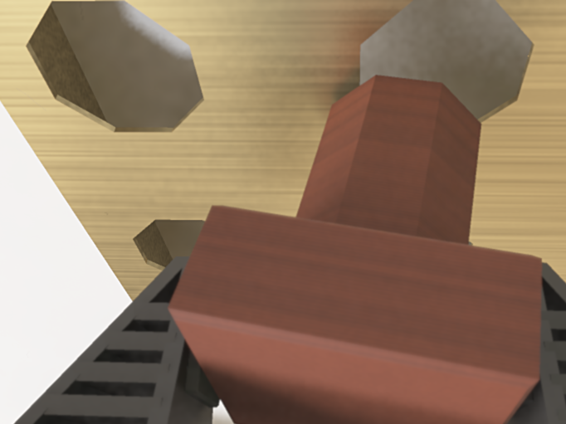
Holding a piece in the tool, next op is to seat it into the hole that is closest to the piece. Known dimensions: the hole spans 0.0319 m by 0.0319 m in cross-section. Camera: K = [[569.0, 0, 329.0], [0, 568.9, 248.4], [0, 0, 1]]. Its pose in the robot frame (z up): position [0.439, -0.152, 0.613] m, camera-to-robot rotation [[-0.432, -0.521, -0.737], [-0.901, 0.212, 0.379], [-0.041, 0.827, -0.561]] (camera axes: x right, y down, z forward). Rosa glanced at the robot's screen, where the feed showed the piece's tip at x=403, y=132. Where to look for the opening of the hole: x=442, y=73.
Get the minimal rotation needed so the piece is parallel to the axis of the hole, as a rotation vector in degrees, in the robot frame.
[10, -4, 0]
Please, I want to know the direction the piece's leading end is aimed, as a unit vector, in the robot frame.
[-0.07, -0.17, -0.98]
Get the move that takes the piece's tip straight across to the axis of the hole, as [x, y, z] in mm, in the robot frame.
[8.2, -10.9, 0.0]
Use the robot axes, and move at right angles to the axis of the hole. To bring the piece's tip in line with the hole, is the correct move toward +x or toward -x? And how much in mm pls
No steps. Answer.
8.2 mm +x
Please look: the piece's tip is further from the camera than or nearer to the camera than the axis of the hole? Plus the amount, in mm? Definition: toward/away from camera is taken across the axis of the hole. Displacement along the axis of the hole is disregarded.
10.7 mm further
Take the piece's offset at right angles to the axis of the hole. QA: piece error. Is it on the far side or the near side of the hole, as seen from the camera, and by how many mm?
Far side, 10.7 mm
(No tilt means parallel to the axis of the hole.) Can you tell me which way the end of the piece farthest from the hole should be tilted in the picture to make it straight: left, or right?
Right
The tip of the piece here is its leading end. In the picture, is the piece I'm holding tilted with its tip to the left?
No
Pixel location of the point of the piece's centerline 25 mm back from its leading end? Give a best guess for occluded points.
x=383, y=227
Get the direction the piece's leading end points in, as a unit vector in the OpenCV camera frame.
[0.22, -0.81, 0.54]
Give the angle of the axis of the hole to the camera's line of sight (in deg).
39
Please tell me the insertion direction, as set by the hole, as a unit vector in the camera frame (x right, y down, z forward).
[0.04, -0.83, 0.56]
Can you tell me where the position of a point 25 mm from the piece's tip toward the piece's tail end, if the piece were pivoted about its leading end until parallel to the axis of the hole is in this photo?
x=408, y=229
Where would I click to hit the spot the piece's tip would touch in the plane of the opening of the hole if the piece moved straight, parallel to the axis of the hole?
x=403, y=119
